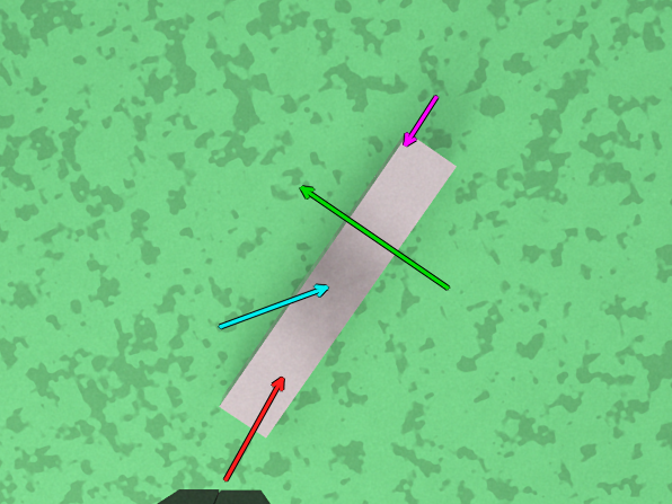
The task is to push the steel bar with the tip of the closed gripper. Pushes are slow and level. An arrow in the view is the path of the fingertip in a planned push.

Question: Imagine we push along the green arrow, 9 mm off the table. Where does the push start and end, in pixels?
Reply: From (447, 287) to (302, 188)

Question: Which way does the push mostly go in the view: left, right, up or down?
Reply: left

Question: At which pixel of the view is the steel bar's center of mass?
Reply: (334, 285)

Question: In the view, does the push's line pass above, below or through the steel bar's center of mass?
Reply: Above it

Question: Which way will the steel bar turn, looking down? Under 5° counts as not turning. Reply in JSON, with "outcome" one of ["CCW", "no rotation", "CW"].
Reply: {"outcome": "CCW"}
